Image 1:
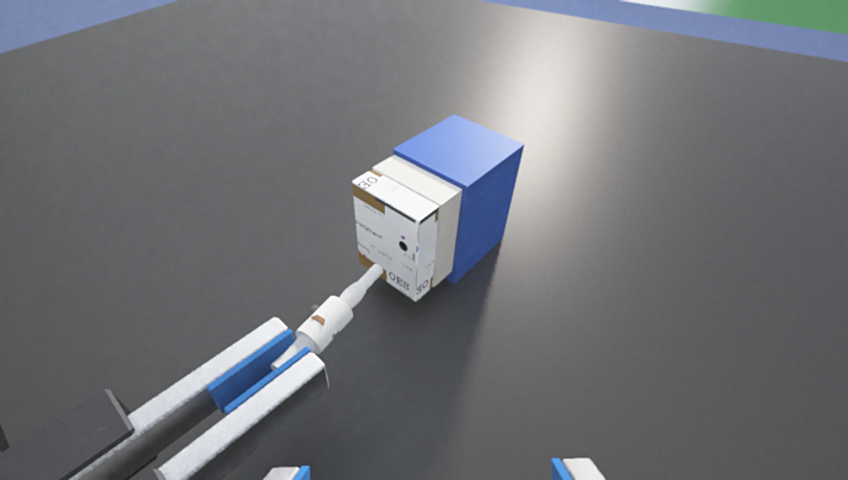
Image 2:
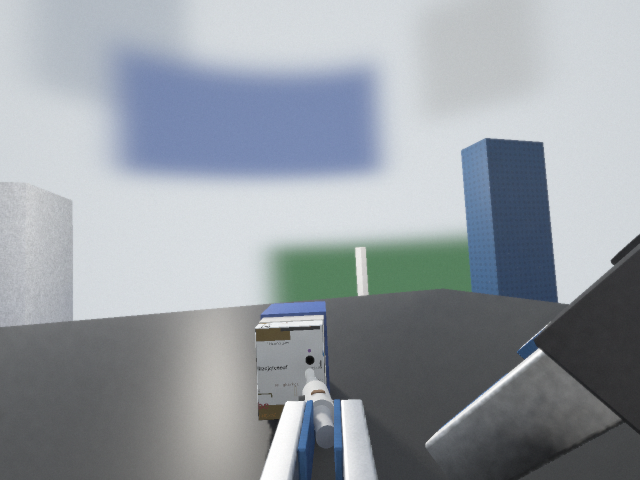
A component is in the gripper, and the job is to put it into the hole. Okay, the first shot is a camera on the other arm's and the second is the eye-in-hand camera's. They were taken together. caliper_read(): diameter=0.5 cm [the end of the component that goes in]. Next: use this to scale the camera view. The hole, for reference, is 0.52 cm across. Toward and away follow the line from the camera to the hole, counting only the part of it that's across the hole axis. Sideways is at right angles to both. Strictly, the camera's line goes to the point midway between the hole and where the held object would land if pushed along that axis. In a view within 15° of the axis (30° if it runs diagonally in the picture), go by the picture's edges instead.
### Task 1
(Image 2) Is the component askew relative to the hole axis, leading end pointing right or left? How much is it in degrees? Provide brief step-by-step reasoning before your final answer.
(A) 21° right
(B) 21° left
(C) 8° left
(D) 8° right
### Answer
Leading end at (309, 373)
50 mm back along its center line: (323, 424)
If it were straight, that would be at (304, 423)
The difference has a component of 19.3 px right
At about 2.72 px/mm, that's 19.3 / 2.72 = 7.1 mm
Its tail end leans asin(7.1 / 50) = 8° that way, so its leading end points left
So: C
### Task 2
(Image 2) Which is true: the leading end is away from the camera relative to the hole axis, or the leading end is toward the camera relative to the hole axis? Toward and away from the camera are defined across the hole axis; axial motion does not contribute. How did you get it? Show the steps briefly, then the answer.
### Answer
Image 2: leading end at (309, 373), hole at (309, 360)
Image 1: leading end at (378, 268), hole at (403, 246)
Let g be the gap along the axis, d the offset away from image 2's camera, and s the offset to the right in image 2
s ≈ 0.5 mm
In image 2 it looks 6.4 mm out along the axis: 0.31 g + 0.95 d = 6.4
In image 1 it looks 14.2 mm out along the axis: 0.84 g + 0.49 d - 0.23 s = 14.2
Solving: g = 16.2 mm, d = 1.5 mm
So: away
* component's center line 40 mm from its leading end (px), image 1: (314, 335)
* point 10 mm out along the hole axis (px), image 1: (387, 258)
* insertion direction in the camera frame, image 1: [0.64, -0.51, 0.58]
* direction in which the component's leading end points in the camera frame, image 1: [0.53, -0.58, 0.62]
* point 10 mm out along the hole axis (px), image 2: (309, 366)
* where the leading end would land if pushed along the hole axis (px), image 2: (310, 362)
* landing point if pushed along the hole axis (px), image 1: (403, 248)
